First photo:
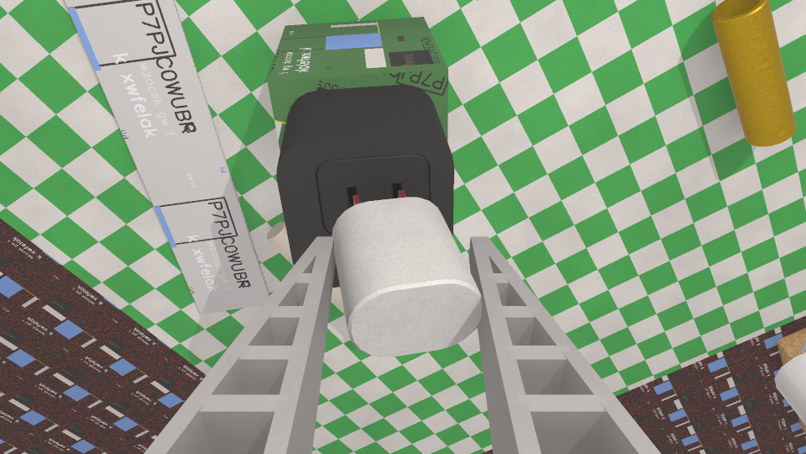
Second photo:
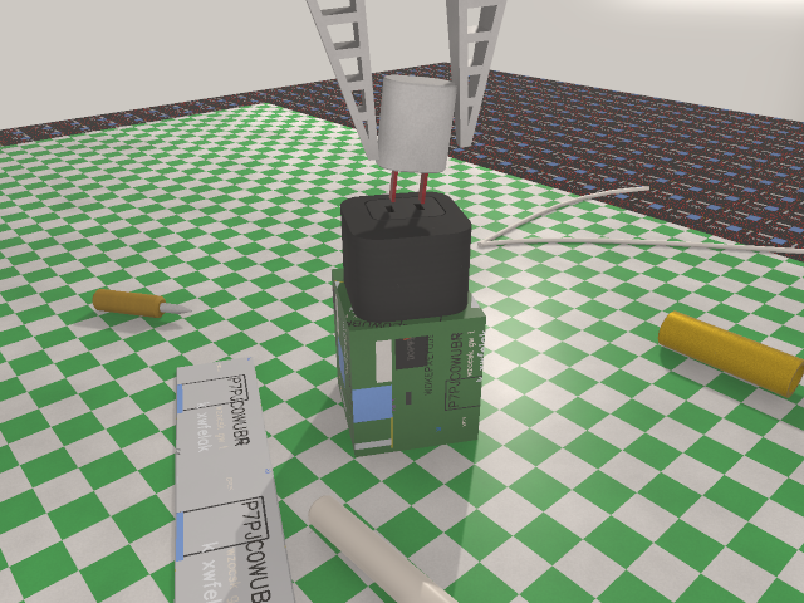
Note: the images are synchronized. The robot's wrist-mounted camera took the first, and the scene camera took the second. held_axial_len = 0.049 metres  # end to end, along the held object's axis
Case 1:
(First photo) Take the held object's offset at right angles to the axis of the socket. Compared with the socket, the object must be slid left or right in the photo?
Left

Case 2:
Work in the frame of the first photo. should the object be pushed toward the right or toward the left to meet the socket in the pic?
toward the left

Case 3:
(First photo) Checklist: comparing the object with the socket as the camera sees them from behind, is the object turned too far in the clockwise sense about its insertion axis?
Yes

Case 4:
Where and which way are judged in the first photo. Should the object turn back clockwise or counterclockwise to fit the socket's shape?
counterclockwise

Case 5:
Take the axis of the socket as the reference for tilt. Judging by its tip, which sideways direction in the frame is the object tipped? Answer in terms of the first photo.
Left

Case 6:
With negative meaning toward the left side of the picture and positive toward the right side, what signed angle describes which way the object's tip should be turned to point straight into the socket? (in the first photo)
+7°
